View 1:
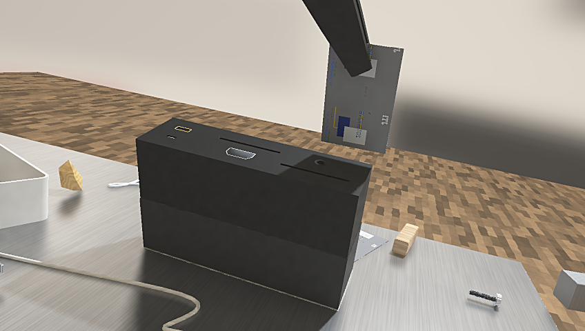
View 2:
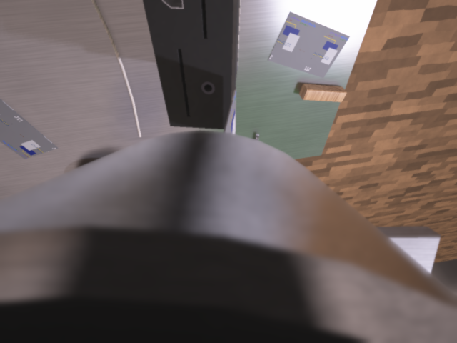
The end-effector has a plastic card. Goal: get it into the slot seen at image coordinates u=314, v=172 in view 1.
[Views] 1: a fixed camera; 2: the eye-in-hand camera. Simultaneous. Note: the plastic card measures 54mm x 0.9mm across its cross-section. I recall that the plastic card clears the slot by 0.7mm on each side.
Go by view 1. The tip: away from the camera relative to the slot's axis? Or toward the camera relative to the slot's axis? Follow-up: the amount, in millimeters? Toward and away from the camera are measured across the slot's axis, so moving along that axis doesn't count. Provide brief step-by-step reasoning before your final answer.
View 1: tip at (352, 147), slot at (314, 172)
View 2: tip at (235, 118), slot at (184, 86)
Let g be the gap along the axis, d the offset away from view 1's camera, and s the offset to the right in view 1
s ≈ 27.2 mm
In view 1 it looks 24.4 mm out along the axis: 0.88 g + 0.47 d - 0.02 s = 24.4
In view 2 it looks 44.8 mm across the axis (right is positive): 0.81 d + 0.58 s = 44.8
Solving: g = 9.2 mm, d = 35.8 mm
Answer: Away, 35.8 mm
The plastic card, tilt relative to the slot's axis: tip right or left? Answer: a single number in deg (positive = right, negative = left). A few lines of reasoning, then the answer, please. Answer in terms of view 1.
Tip at (352, 147)
50 mm back along its center line: (360, 90)
If it were straight, that would be at (362, 89)
The difference has a component of 2.4 px left
At about 1.31 px/mm, that's 2.4 / 1.31 = 1.8 mm
Its rear end leans asin(1.8 / 50) = 2° that way, so its tip points right
Answer: 2
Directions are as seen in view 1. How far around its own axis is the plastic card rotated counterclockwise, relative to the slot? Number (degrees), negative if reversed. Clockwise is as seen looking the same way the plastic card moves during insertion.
1
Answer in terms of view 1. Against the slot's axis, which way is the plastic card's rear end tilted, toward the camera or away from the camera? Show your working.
If it were straight, the plastic card would be seen about 66° from end-on
It's seen about 61° from end-on
Its rear end leans 66 - 61 = 5° toward the camera, so its tip points away from the camera
Answer: Toward
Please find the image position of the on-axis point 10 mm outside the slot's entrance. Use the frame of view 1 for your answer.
(315, 160)
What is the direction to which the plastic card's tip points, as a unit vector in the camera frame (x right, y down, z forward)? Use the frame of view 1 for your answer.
[-0.05, 0.85, 0.52]
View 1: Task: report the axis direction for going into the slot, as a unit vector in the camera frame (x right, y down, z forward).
[-0.10, 0.88, 0.46]
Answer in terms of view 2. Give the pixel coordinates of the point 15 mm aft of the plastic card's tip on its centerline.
(232, 130)
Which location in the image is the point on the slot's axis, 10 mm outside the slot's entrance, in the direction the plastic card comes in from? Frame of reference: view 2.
(181, 94)
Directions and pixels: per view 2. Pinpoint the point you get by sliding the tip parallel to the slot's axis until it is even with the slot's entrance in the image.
(236, 111)
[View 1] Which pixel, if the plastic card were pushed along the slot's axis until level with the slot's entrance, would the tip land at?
(350, 157)
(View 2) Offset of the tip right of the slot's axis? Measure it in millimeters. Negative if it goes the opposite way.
43.6
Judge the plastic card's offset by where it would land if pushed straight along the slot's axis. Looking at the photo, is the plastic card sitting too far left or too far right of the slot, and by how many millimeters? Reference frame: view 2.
Too far right, 43.6 mm
